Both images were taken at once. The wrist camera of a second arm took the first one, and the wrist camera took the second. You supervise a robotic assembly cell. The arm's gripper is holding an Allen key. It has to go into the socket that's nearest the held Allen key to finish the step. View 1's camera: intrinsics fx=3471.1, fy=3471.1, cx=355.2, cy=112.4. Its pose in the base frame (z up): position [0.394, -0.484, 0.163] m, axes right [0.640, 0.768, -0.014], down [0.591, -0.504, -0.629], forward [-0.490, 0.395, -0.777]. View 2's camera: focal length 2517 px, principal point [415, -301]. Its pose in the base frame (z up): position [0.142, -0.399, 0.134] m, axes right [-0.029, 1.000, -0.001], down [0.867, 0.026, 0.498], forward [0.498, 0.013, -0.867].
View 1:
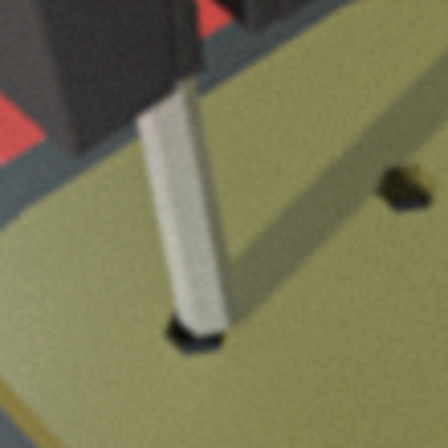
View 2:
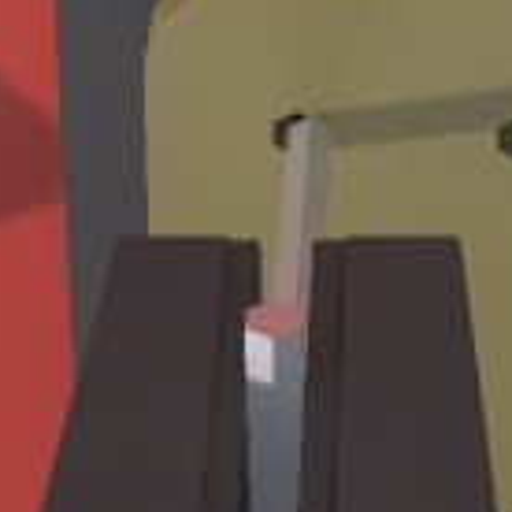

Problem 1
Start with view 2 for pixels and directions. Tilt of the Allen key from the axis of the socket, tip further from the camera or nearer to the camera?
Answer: further

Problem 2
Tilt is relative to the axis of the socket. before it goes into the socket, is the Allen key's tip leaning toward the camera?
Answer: no

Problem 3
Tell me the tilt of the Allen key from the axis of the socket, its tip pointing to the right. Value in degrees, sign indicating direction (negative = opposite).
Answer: +1

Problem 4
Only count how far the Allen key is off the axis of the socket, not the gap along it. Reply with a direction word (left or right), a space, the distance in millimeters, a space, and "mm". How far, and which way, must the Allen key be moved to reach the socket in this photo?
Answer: left 1.2 mm
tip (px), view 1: [209, 315]
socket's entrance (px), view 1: [197, 329]
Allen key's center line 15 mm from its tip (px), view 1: [179, 165]
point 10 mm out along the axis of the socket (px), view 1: [189, 241]
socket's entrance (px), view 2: [296, 134]
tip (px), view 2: [310, 136]
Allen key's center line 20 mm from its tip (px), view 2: [299, 278]
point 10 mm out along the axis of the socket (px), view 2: [291, 214]
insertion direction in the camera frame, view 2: [0.00, -0.50, 0.87]
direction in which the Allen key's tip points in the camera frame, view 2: [0.01, -0.38, 0.92]
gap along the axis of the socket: 0.4 mm
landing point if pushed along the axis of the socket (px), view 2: [310, 133]
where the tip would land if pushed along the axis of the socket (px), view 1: [209, 318]

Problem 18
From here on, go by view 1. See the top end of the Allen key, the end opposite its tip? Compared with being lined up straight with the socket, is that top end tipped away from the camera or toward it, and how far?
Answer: Away from the camera, 6 degrees.

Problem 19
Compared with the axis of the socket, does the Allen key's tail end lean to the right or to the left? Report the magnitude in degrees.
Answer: left, 4°

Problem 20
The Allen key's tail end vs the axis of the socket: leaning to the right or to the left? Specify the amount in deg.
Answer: left, 4°
